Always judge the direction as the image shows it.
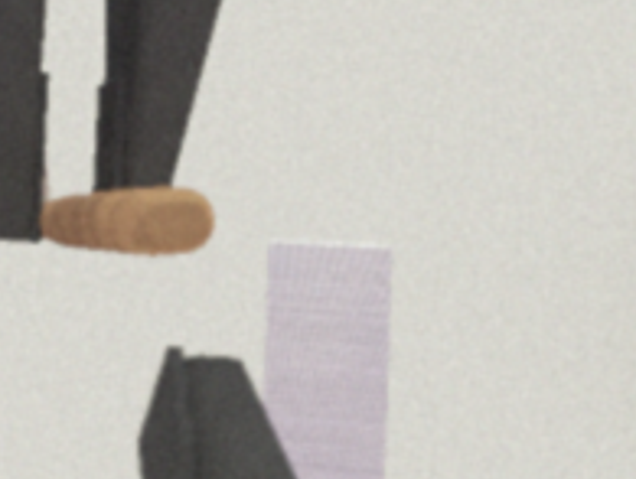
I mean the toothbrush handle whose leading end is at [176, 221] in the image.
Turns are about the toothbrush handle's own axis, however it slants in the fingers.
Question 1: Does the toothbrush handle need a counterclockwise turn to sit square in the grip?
no
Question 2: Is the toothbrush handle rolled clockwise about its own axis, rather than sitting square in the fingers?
no
